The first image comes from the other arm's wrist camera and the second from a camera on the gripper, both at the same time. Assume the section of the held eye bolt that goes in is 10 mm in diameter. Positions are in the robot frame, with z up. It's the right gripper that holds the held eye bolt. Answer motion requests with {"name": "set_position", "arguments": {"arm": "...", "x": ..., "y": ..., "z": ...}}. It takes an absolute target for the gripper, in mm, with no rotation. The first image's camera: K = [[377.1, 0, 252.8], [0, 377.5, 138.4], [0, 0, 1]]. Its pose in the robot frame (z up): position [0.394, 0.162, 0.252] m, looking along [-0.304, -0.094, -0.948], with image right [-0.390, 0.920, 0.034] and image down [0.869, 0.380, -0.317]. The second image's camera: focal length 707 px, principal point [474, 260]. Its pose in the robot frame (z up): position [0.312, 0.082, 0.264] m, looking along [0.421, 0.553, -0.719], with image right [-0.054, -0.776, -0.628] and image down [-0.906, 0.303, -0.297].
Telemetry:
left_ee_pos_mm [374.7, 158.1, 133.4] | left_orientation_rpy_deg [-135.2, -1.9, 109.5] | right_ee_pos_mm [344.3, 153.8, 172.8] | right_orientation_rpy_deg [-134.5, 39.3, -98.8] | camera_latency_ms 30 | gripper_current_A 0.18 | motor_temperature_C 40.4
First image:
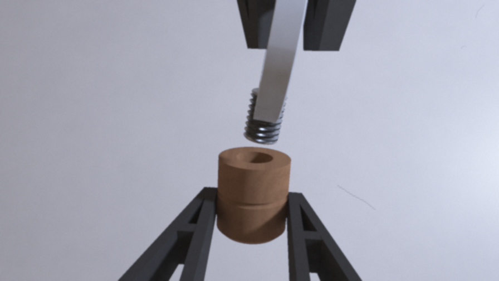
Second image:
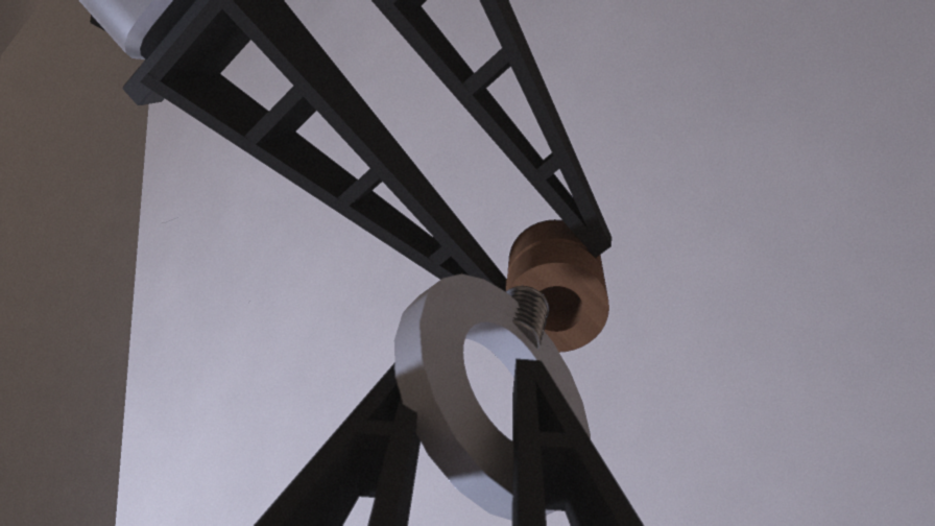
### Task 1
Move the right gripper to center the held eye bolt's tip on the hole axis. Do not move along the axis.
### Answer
{"name": "set_position", "arguments": {"arm": "right", "x": 340.2, "y": 151.1, "z": 165.7}}
